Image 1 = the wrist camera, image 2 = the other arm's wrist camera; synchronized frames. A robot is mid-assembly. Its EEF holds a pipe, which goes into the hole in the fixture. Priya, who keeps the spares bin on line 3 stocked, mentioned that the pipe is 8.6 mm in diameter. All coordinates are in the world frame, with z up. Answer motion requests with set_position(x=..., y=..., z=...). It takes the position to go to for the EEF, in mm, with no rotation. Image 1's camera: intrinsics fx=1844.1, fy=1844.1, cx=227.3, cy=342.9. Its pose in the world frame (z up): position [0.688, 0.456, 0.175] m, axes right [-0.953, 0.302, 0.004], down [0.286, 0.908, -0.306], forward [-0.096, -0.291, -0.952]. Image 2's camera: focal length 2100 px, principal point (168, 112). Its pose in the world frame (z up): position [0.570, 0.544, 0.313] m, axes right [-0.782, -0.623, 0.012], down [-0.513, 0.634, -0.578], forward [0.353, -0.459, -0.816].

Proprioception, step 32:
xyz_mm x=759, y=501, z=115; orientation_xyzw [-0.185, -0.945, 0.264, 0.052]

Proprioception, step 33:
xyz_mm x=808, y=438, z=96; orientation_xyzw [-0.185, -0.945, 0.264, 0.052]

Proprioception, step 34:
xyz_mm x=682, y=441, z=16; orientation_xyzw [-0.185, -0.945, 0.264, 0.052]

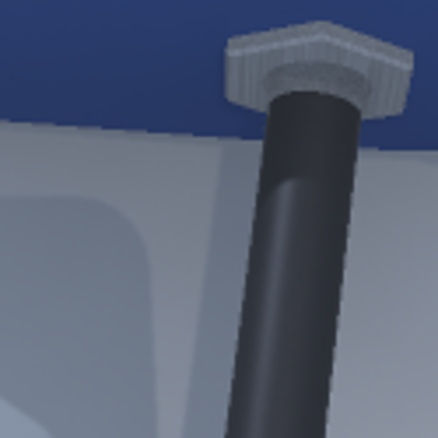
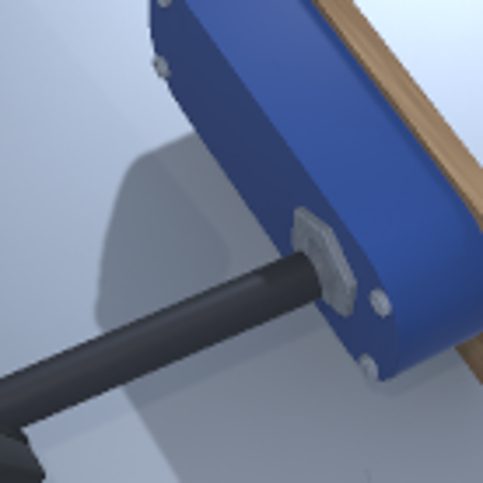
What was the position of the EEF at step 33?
x=808, y=438, z=96
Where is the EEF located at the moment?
x=682, y=441, z=16
